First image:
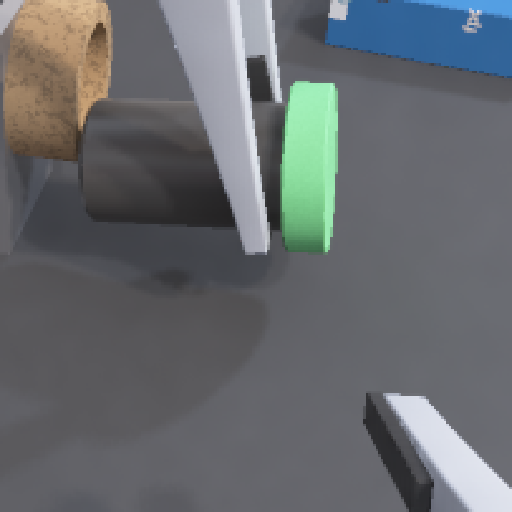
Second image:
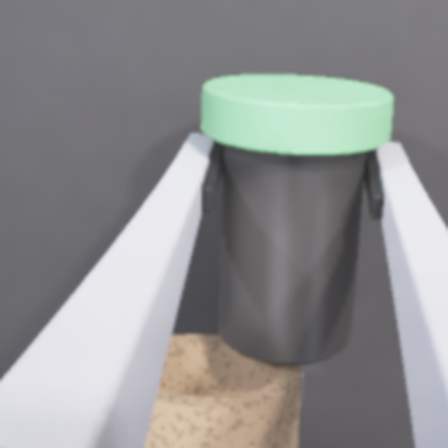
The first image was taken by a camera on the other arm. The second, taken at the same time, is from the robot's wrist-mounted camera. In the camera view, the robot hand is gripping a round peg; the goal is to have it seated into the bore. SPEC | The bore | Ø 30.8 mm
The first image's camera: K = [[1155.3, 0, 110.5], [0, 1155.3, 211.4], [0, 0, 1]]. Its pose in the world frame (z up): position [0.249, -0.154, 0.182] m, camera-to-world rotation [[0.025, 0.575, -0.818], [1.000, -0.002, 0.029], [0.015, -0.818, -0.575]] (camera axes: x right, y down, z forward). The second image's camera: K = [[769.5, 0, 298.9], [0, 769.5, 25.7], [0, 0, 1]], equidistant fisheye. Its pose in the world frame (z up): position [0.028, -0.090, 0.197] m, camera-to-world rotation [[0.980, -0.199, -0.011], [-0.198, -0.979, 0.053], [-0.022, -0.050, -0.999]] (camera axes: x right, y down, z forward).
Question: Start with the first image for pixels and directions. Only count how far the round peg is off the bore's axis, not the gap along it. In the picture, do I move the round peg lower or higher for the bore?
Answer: Move it higher in the picture.

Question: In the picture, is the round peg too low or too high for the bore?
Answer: It's too low in the picture.

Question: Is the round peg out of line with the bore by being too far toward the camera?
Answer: Yes

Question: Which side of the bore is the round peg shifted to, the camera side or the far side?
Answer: The camera side, 7.3 mm.

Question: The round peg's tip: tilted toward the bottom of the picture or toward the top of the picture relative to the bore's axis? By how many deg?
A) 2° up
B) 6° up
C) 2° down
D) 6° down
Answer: D

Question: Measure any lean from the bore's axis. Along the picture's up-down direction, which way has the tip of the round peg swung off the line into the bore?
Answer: Downward

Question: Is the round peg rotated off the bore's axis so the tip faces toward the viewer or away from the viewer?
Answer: away

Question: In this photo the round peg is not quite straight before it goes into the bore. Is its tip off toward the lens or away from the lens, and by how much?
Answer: Away from the lens, 4°

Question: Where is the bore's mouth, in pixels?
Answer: (94, 83)

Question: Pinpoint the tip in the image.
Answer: (93, 160)

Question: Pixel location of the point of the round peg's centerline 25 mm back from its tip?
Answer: (193, 163)

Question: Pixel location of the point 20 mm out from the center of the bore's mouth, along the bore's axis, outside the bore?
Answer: (172, 92)

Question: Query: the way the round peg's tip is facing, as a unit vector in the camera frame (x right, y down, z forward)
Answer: [-0.97, -0.05, 0.25]

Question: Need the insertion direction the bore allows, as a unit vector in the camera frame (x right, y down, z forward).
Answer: [-0.97, -0.14, 0.17]

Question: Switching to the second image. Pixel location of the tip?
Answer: (284, 336)

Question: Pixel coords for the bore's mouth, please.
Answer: (206, 367)

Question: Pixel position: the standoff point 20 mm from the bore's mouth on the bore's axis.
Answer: (208, 280)

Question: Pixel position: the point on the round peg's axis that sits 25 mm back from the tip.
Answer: (290, 235)

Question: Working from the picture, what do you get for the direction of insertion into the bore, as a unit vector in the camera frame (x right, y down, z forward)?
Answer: [-0.05, 1.00, -0.05]

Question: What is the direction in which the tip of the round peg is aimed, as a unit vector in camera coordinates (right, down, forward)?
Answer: [-0.05, 1.00, 0.07]

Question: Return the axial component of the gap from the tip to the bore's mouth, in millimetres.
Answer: 3.9

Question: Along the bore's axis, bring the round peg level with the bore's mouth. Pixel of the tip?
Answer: (283, 352)

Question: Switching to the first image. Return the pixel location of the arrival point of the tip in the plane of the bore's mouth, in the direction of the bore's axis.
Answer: (78, 158)

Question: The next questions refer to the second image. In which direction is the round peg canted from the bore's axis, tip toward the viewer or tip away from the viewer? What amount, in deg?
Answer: 7° away

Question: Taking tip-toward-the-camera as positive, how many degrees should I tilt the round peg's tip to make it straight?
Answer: 7 degrees

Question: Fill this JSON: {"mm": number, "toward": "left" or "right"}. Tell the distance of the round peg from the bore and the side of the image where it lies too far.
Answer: {"mm": 16.9, "toward": "right"}

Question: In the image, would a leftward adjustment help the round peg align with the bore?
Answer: Yes
